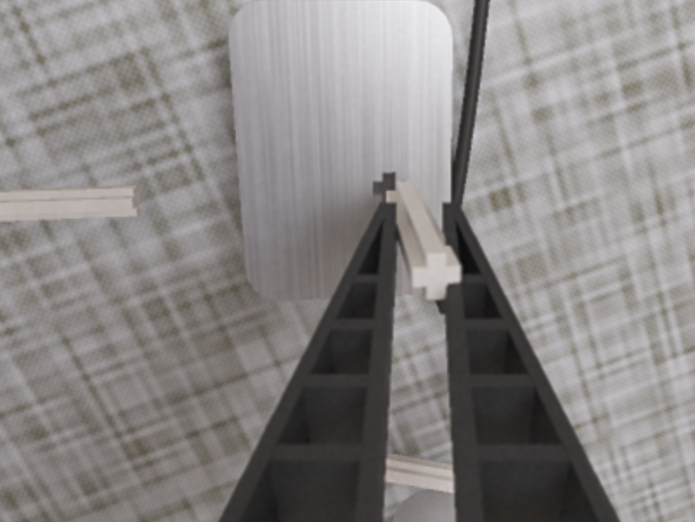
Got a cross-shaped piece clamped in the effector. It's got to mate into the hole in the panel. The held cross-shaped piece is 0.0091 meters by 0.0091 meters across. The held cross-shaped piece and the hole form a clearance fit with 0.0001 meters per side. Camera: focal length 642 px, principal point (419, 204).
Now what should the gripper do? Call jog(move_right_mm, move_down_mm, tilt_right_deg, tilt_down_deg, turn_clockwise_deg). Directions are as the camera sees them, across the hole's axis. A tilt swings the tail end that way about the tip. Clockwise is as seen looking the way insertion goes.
jog(-3.2, -0.6, 0, 0, 0)
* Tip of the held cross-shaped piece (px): (403, 197)
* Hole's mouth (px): (389, 188)
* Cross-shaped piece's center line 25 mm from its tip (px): (413, 222)
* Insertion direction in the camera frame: [-0.12, -0.26, 0.96]
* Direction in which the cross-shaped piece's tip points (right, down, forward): [-0.12, -0.26, 0.96]
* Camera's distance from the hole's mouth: 18.6 cm

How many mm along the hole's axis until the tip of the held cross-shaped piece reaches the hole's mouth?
Can't tell exactly from nearly end-on: probably 2 to 22 mm. A side view would help.
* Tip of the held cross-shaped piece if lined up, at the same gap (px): (391, 195)
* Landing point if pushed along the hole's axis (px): (400, 189)
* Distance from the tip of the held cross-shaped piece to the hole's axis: 3.3 mm
